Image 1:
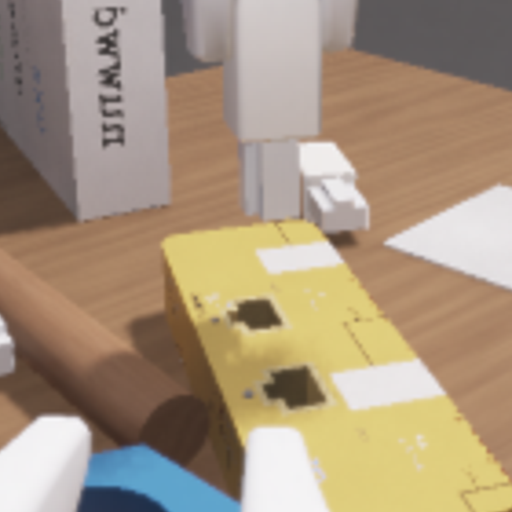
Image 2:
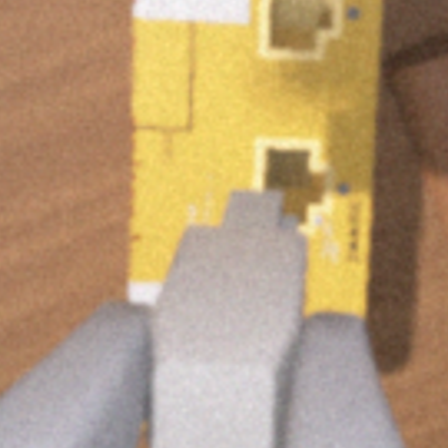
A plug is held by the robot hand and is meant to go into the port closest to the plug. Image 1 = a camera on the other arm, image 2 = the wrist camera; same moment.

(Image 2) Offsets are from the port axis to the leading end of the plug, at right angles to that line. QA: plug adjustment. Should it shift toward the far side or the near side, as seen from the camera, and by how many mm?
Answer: Far side, 1.4 mm
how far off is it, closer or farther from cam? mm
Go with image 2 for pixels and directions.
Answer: closer, 1.4 mm
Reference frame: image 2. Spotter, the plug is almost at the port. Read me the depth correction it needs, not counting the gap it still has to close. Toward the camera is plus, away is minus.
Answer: -1.4 mm
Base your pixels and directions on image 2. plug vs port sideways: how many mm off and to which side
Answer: 2.8 mm, left
